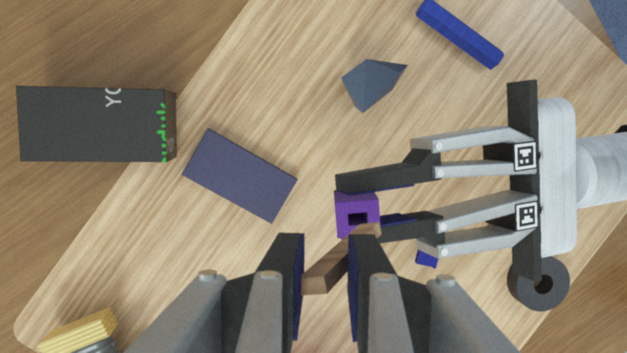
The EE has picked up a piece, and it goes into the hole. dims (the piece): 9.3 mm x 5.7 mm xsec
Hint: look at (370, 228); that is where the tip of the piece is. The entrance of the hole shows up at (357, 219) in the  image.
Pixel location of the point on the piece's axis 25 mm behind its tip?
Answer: (354, 244)

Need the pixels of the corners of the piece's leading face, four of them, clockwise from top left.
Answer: (359, 224), (379, 221), (381, 233), (362, 236)

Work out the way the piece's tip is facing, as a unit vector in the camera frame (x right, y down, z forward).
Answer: [0.36, -0.15, 0.92]

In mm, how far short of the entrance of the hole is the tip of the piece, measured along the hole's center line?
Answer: Hard to tell from nearly end-on: roughly 4 to 29 mm. A side view would settle it.

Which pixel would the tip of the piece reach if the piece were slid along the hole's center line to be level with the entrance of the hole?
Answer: (366, 218)

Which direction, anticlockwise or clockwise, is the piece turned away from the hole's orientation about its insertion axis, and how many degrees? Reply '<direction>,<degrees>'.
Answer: anticlockwise,7

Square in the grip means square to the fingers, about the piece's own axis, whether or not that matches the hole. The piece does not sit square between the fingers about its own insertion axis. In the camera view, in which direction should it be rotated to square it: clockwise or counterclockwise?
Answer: Clockwise

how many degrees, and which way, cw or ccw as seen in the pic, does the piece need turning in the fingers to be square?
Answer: 13° cw

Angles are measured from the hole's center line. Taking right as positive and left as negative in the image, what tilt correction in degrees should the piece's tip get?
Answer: -20°

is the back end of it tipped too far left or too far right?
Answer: left

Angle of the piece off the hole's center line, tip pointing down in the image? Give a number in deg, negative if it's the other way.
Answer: -1
